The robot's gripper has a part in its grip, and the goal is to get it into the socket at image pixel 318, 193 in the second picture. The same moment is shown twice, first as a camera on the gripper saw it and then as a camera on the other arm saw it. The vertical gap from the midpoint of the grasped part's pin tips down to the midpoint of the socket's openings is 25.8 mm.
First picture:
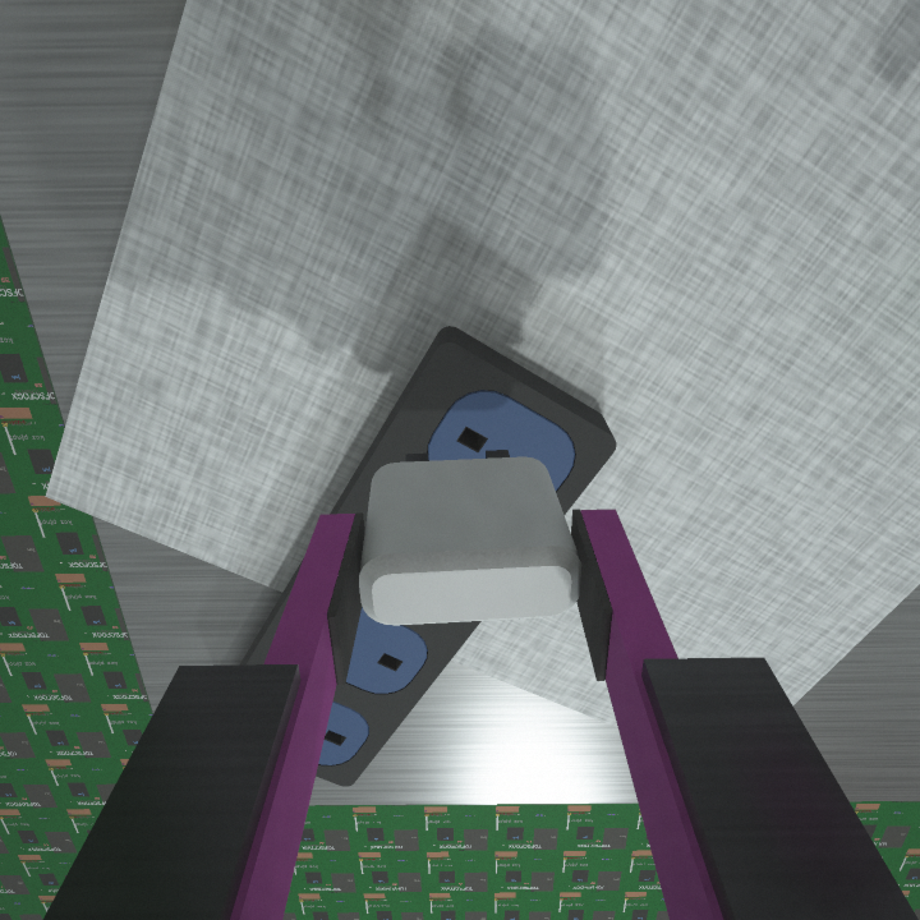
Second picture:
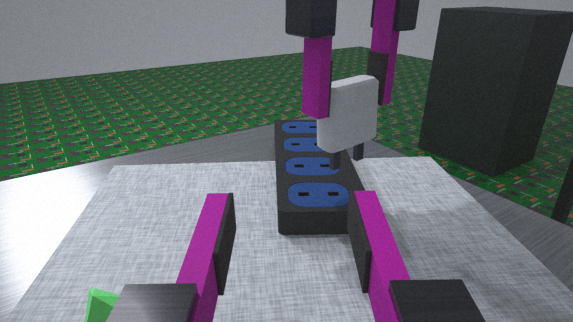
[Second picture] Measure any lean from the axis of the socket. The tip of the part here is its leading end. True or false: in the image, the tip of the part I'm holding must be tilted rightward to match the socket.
False
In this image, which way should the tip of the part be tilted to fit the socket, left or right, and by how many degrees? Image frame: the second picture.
Left, 4 degrees
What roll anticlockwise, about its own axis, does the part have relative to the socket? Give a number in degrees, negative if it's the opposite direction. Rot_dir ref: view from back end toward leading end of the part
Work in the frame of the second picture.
32
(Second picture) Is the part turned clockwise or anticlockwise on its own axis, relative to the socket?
anticlockwise
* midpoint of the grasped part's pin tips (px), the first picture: (457, 457)
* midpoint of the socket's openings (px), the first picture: (501, 455)
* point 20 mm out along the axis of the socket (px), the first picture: (505, 485)
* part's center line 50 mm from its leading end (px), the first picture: (469, 567)
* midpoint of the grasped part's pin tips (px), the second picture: (346, 163)
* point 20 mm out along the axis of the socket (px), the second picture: (320, 169)
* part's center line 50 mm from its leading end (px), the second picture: (348, 94)
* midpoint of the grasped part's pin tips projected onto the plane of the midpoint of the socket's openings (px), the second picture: (344, 195)
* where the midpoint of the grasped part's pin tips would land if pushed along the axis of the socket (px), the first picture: (457, 421)
